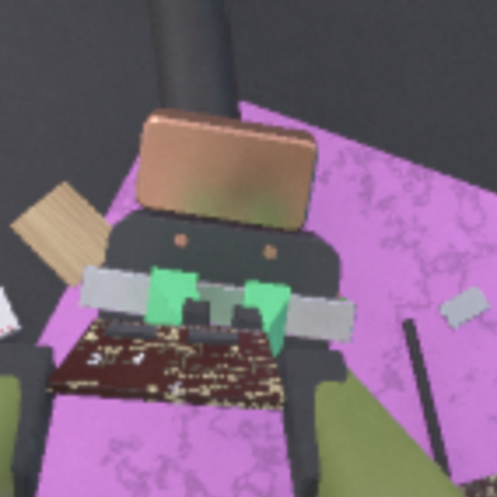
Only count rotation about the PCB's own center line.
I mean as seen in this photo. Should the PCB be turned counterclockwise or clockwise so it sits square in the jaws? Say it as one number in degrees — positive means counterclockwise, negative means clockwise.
+3

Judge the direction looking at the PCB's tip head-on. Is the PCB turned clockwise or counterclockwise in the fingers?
counterclockwise

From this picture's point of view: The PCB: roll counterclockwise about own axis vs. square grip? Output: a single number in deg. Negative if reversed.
-3

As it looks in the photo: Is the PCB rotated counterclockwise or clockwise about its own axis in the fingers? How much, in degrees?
clockwise, 3 deg
